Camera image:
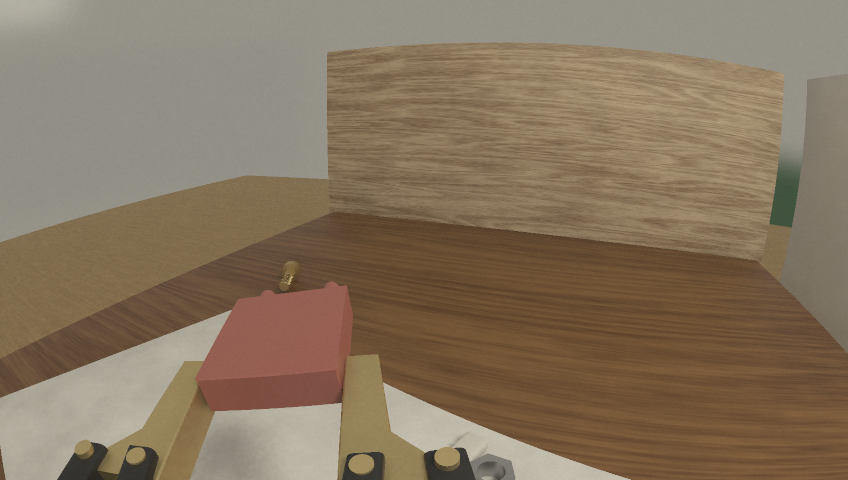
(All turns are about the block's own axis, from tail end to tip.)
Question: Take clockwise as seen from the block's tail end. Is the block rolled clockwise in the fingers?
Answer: No
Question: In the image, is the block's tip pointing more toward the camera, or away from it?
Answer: Away
